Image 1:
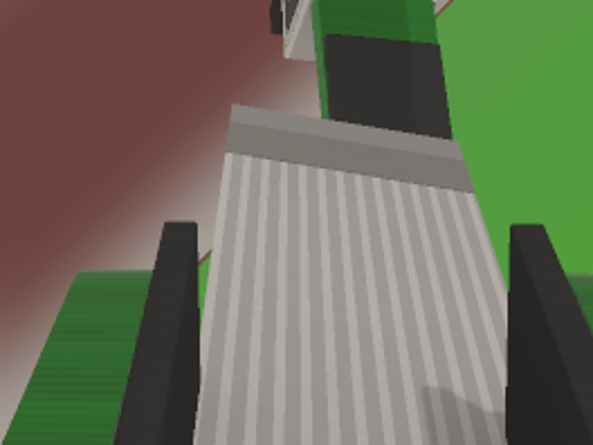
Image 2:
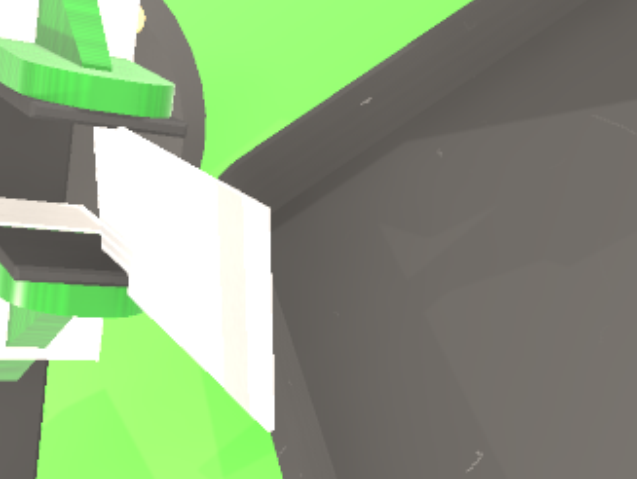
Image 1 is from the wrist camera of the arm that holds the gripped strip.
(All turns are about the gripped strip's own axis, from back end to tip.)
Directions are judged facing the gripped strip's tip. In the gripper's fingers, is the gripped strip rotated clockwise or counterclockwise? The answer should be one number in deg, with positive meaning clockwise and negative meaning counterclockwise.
-10
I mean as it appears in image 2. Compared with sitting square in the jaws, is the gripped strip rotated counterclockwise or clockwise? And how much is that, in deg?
counterclockwise, 10°
